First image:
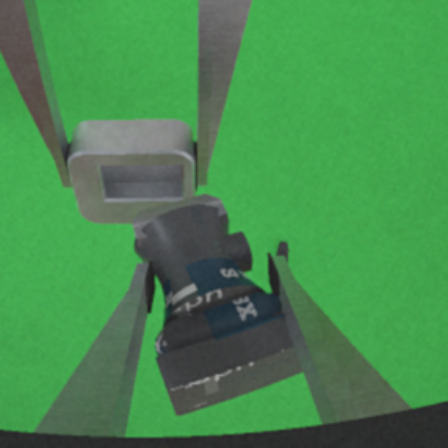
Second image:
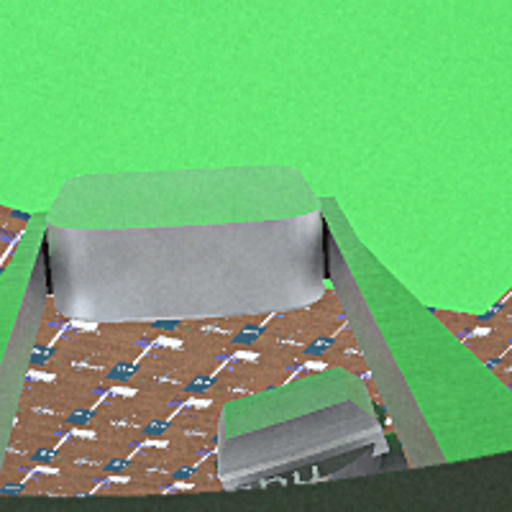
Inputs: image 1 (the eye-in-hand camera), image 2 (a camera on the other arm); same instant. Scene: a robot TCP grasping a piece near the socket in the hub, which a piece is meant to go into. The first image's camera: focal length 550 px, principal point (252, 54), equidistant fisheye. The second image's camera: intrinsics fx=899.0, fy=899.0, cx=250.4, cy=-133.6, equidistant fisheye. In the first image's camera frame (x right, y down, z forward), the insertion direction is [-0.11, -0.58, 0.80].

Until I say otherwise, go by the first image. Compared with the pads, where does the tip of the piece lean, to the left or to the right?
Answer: Left
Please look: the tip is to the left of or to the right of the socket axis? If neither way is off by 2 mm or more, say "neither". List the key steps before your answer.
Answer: Tip at (174, 215), socket at (142, 184)
Gap along the axis ≈ 22.4 mm
Pushed straight in, it lands at (173, 168)
Its miss has a component of 30.8 px to the right
Scale that way ≈ 2.62 px/mm
Offset = 30.8 / 2.62 = 11.8 mm
Answer: Right
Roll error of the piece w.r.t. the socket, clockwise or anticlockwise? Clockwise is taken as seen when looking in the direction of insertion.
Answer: Anticlockwise
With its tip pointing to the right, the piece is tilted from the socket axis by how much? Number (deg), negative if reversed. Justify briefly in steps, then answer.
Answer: Tip at (174, 215)
50 mm back along its center line: (225, 338)
If it were straight, that would be at (178, 346)
The difference has a component of 47.2 px to the right
At about 3.42 px/mm, that's 47.2 / 3.42 = 13.8 mm
Its tail end leans asin(13.8 / 50) = 16° that way, so its tip points to the left
Answer: -16
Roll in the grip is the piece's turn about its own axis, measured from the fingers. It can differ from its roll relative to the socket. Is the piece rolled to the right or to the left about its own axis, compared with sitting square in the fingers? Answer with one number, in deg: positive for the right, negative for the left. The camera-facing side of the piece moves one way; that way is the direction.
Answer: 0
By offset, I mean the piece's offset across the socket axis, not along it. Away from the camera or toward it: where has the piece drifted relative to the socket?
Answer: Toward it
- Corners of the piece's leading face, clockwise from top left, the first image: (138, 211), (205, 193), (207, 219), (144, 237)
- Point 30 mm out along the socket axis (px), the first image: (140, 248)
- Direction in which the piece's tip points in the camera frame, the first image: [-0.39, -0.55, 0.74]
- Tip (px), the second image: (284, 402)
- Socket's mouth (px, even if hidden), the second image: (208, 285)
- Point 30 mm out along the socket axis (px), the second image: (218, 420)
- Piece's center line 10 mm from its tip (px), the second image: (300, 443)
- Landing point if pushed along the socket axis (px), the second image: (278, 295)
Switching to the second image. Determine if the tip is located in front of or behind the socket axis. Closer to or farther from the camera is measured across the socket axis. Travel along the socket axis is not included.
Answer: In front
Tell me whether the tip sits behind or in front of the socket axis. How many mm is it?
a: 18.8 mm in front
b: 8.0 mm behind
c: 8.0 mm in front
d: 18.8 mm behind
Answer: c
